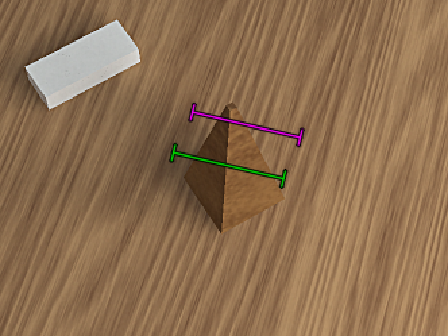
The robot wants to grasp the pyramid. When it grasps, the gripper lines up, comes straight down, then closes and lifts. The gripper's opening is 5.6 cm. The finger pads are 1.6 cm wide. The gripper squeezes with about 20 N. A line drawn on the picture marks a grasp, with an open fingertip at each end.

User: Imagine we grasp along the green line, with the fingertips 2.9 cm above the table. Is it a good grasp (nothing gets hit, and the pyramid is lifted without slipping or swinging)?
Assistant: Yes.
